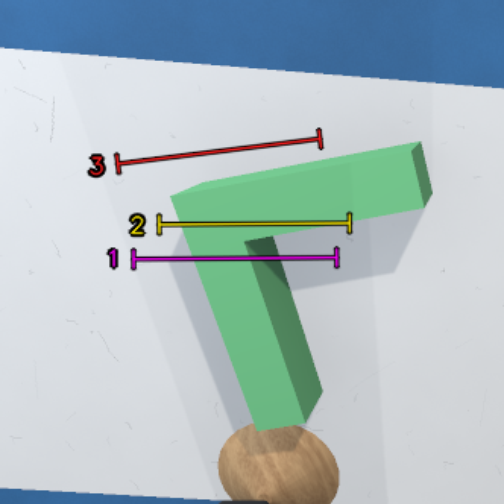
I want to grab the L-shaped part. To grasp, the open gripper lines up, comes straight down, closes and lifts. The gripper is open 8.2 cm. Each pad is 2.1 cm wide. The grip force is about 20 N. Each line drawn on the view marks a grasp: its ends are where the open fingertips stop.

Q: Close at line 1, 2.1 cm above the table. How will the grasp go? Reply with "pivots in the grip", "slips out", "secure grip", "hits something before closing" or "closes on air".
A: secure grip
